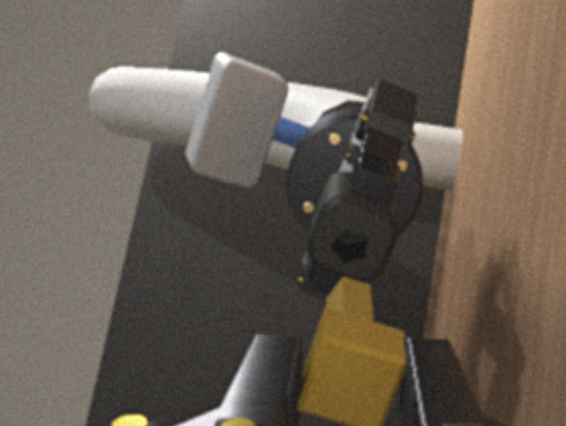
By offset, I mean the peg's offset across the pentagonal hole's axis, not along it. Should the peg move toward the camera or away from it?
away
